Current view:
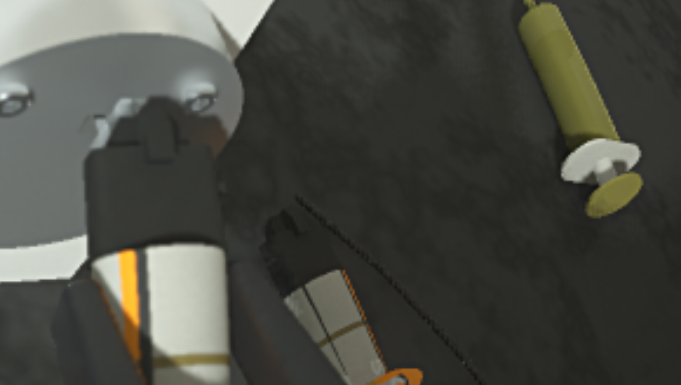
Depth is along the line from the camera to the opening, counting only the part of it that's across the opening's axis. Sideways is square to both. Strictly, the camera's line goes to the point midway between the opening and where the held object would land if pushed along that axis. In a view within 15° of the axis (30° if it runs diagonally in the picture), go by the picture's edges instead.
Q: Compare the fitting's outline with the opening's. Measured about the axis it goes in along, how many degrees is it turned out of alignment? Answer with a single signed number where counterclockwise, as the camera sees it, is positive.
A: +10 degrees
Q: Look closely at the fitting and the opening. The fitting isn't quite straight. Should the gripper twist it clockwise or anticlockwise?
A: clockwise
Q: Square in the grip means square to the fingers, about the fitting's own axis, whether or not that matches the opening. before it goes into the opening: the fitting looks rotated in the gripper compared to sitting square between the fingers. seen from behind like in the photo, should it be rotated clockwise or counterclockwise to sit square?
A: clockwise
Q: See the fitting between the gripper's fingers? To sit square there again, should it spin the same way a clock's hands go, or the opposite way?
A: It should spin the same way as a clock's hands, by 7°.
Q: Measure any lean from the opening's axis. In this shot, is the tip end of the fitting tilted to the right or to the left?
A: It's tilted to the right.
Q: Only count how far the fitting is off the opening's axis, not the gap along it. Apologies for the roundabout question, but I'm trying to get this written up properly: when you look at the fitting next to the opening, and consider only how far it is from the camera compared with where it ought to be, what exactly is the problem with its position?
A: It's too close to the camera
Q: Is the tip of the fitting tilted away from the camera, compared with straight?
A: No
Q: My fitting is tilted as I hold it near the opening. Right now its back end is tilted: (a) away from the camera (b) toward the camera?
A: a
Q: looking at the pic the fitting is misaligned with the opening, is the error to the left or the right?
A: to the right
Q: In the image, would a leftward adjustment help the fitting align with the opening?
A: Yes
